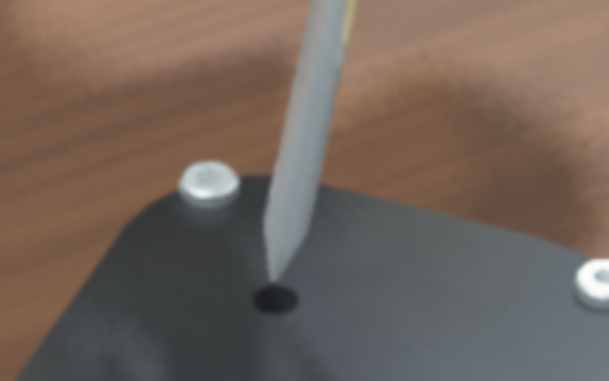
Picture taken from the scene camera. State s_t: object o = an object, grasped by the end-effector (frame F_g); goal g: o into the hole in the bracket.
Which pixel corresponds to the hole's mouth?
[275, 300]
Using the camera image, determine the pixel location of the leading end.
[274, 279]
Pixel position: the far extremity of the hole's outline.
[275, 285]
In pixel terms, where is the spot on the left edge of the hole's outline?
[252, 299]
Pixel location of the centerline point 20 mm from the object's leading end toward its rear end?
[311, 108]
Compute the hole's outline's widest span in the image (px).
47 px
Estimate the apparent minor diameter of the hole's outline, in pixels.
29 px
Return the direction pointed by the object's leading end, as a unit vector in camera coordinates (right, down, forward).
[-0.20, 0.72, 0.67]
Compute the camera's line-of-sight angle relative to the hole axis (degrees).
52°
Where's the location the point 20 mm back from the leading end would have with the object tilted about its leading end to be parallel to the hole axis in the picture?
[274, 109]
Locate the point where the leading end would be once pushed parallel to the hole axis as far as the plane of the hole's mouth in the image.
[274, 281]
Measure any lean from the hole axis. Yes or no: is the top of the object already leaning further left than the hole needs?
no
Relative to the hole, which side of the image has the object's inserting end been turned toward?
Left
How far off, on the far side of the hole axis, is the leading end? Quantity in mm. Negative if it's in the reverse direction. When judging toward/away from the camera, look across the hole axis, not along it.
3
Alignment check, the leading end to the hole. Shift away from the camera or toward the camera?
Toward
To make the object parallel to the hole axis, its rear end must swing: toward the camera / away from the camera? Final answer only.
Toward
